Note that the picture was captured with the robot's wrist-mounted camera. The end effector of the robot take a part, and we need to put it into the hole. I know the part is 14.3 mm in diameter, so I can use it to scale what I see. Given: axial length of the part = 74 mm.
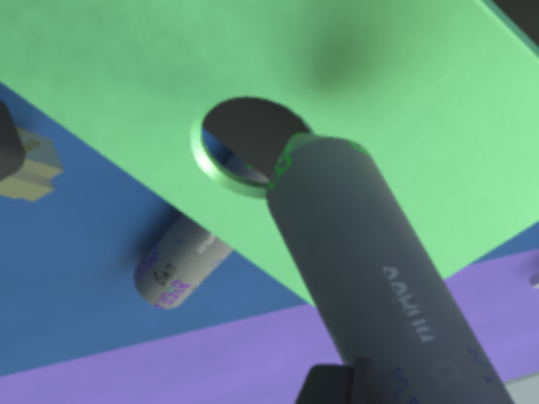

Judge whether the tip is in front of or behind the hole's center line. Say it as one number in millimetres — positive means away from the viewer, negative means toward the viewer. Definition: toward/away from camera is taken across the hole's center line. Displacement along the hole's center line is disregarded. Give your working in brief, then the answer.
Tip at [299, 144], hole at [256, 149]
Gap along the axis ≈ 5.0 mm
Pushed straight in, it lands at [305, 119]
Its miss has a component of 41.8 px toward the viewer
Scale that way ≈ 5.91 px/mm
Offset = 41.8 / 5.91 = 7.1 mm
Final answer: -7.1

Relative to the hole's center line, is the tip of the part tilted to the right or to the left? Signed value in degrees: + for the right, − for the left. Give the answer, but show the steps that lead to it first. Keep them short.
Tip at [299, 144]
30 mm back along its center line: [383, 302]
If it were straight, that would be at [262, 320]
The difference has a component of 113.1 px to the right
At about 8.87 px/mm, that's 113.1 / 8.87 = 12.8 mm
Its back end leans asin(12.8 / 30) = 25° that way, so its tip points to the left
Final answer: -25

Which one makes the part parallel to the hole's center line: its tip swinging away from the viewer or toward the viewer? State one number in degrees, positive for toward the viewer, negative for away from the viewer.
9

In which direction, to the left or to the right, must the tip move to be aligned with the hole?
Left

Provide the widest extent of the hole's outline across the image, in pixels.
119 px

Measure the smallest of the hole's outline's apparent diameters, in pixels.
87 px

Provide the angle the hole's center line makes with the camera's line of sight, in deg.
42 deg

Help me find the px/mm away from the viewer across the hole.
5.7

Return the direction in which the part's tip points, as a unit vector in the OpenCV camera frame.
[-0.39, -0.74, 0.54]

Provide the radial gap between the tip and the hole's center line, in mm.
8.8 mm

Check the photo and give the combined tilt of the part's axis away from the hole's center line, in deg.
27 deg
